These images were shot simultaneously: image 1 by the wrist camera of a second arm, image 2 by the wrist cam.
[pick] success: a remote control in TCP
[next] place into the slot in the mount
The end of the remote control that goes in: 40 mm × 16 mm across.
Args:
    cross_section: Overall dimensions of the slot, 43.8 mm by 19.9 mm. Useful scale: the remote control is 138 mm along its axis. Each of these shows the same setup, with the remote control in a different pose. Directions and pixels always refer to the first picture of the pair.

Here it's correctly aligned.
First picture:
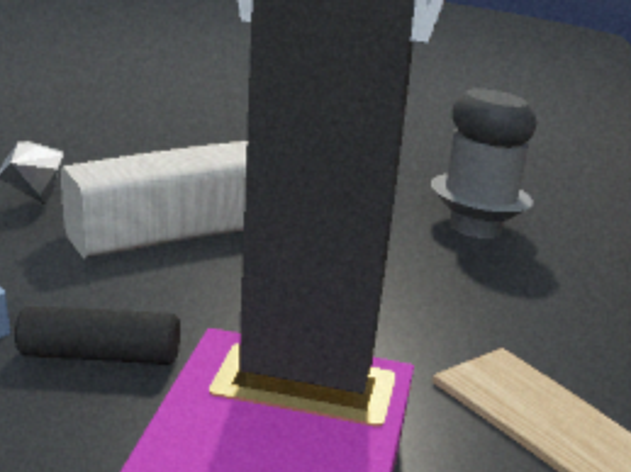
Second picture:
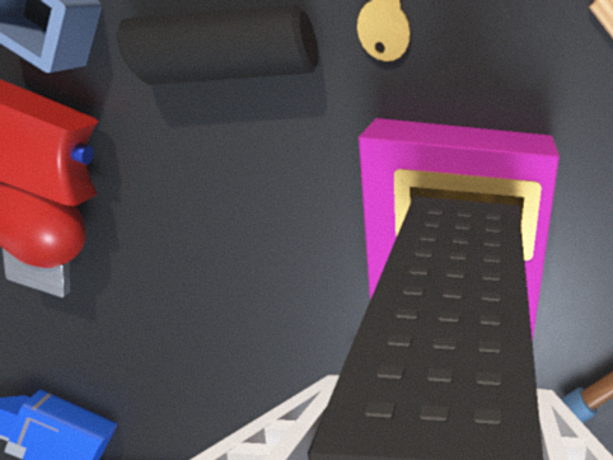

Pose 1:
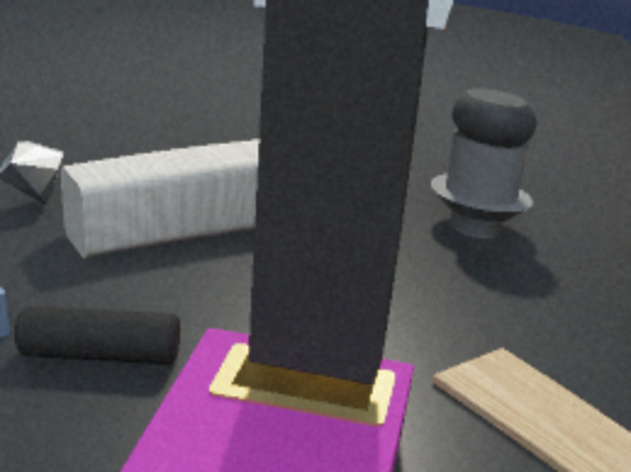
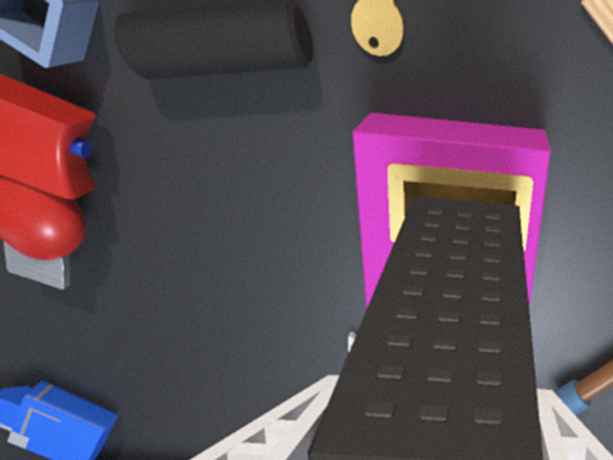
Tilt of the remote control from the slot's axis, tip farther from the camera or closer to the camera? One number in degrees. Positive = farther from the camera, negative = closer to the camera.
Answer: -1
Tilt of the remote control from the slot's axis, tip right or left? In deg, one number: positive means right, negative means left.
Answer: 0

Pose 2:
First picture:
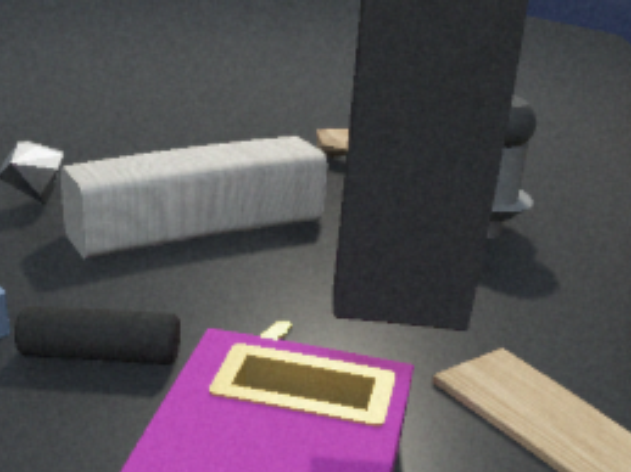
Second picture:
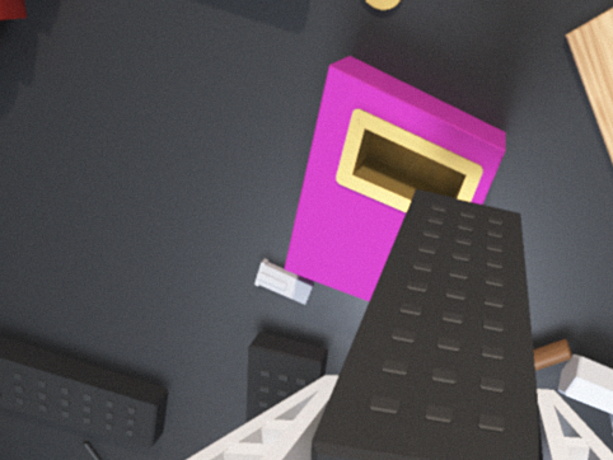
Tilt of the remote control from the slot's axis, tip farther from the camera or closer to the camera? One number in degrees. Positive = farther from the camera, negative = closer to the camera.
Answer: 0
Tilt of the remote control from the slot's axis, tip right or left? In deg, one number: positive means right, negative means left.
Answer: 0

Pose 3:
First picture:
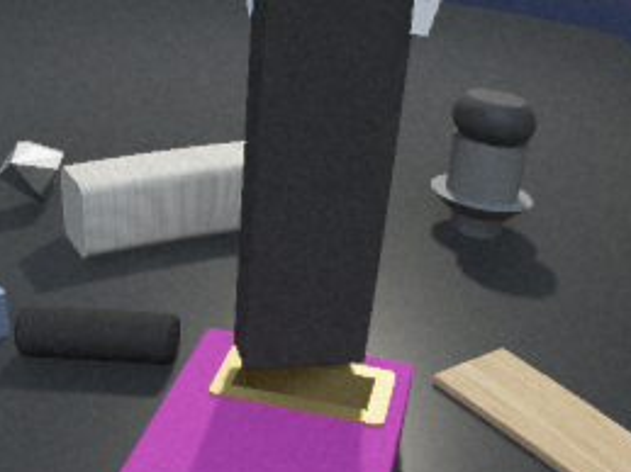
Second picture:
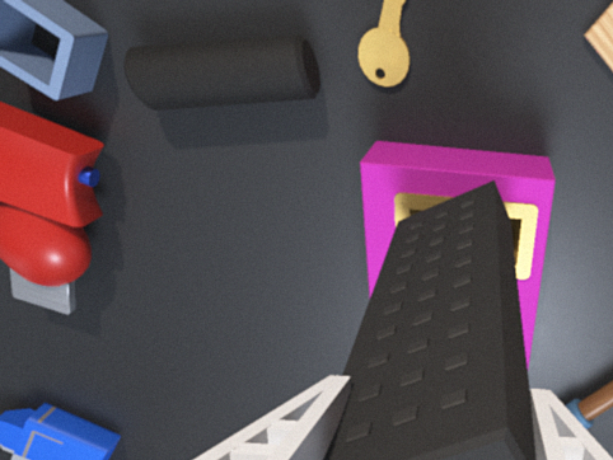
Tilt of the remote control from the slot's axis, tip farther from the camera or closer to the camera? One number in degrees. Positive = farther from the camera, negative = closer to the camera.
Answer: 0
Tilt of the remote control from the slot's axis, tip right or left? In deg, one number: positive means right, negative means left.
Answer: -1

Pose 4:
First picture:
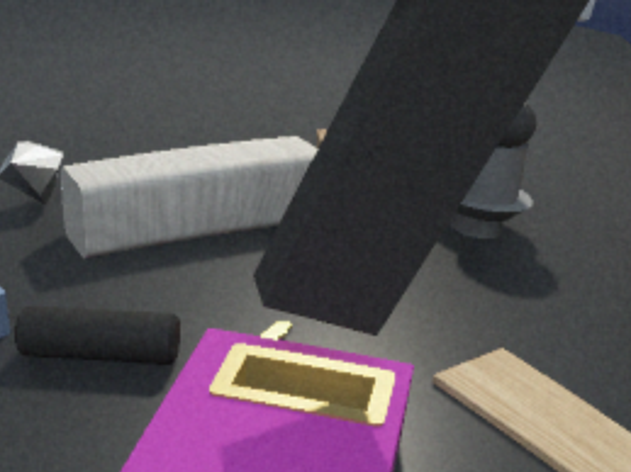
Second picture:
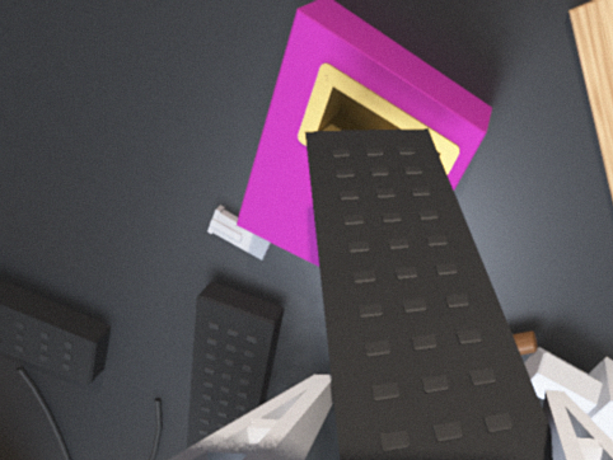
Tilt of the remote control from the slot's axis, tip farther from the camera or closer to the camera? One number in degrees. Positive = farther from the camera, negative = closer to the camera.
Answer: 2
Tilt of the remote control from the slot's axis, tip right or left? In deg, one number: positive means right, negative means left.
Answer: -21

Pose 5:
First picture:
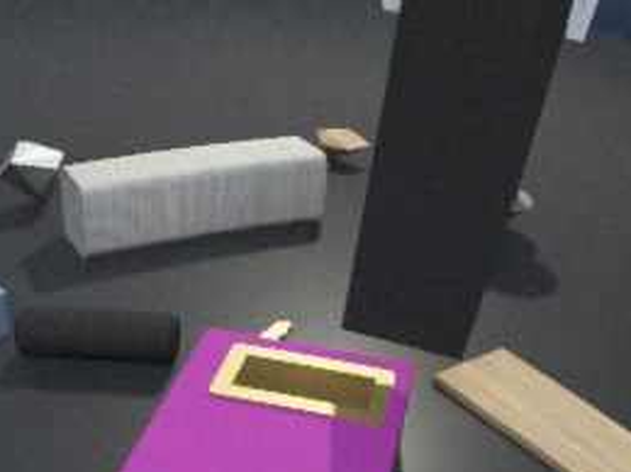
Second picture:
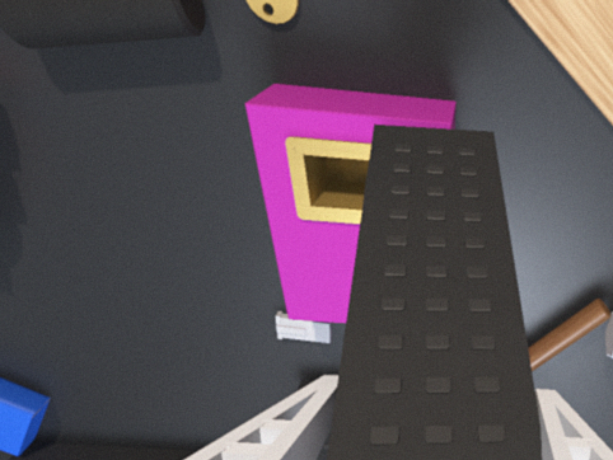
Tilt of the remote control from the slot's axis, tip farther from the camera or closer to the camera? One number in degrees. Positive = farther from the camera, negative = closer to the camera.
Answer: 11
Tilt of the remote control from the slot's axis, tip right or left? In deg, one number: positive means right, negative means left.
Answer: -4
